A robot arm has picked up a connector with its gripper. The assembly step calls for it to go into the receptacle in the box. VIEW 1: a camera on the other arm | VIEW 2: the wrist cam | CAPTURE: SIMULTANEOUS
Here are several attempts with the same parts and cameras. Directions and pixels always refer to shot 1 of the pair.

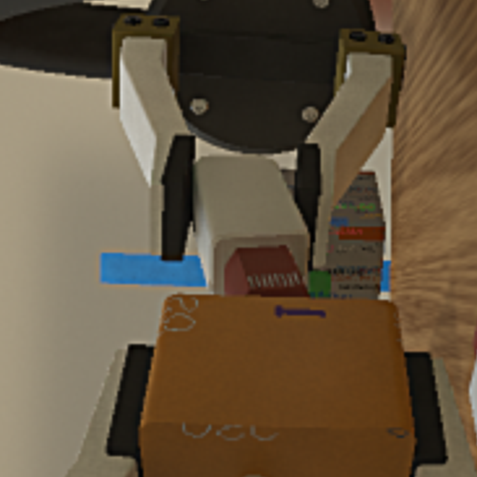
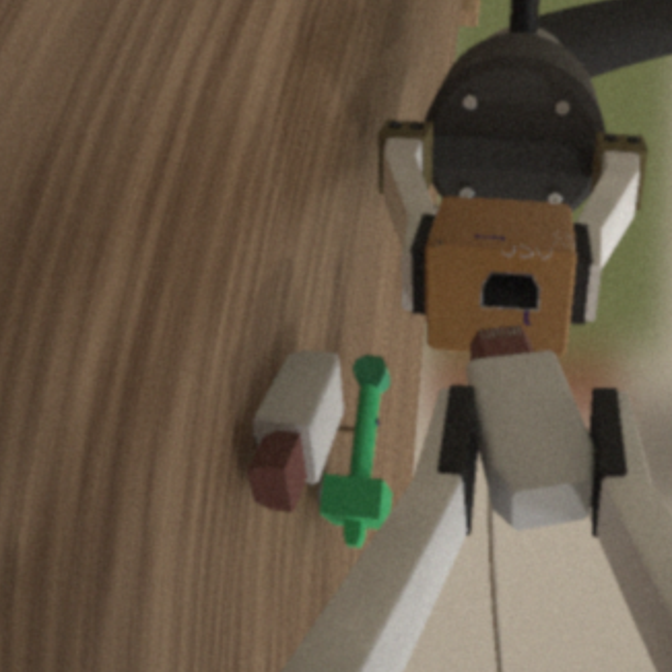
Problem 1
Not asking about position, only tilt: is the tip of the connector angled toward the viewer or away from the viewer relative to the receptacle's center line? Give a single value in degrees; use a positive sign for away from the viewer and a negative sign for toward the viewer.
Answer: -2
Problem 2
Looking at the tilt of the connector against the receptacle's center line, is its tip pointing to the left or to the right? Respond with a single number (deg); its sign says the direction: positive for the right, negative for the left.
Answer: 13

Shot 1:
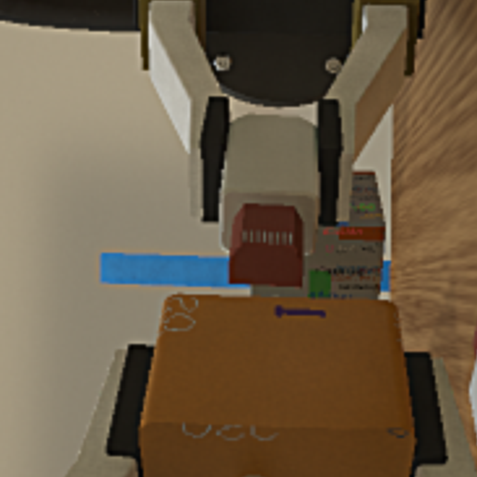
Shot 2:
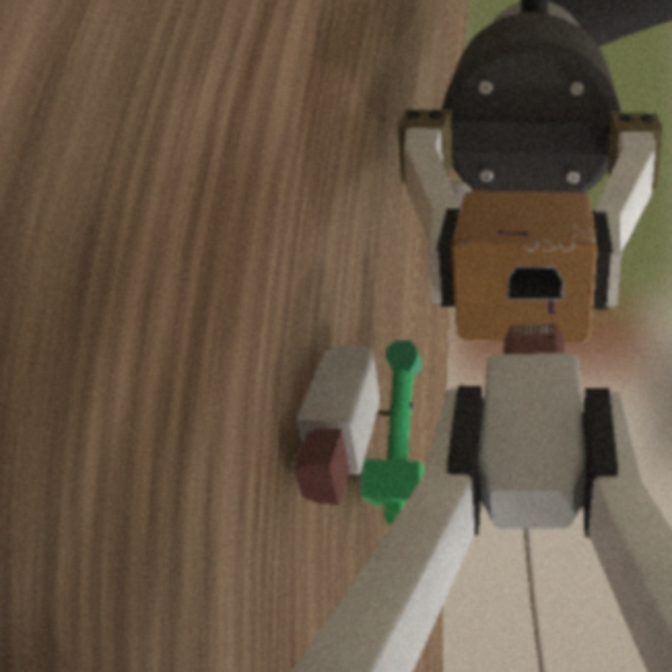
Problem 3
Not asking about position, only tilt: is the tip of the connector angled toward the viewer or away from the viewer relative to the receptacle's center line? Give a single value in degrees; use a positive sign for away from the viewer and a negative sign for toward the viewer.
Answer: 0
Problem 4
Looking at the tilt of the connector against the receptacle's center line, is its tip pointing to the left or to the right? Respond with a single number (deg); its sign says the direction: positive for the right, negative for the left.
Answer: 0
